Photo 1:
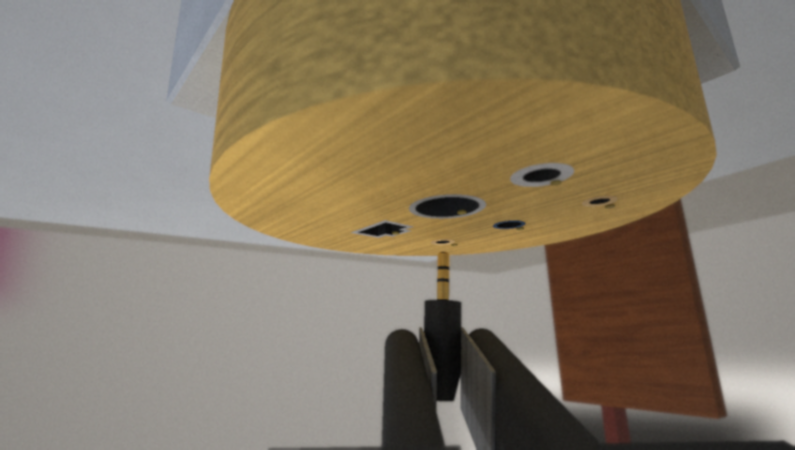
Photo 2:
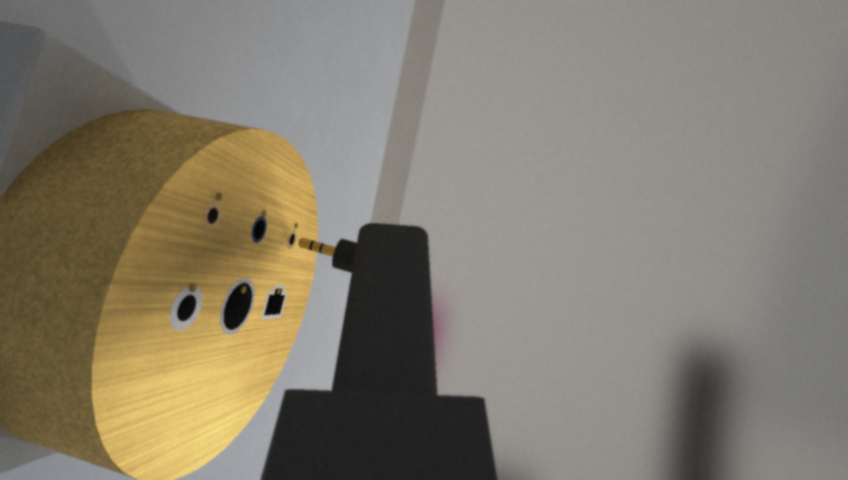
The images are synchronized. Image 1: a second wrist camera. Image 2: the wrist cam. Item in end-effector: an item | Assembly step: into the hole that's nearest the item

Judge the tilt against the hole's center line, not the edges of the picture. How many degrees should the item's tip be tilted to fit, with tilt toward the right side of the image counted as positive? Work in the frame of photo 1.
-4°
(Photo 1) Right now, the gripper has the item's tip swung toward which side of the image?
Right
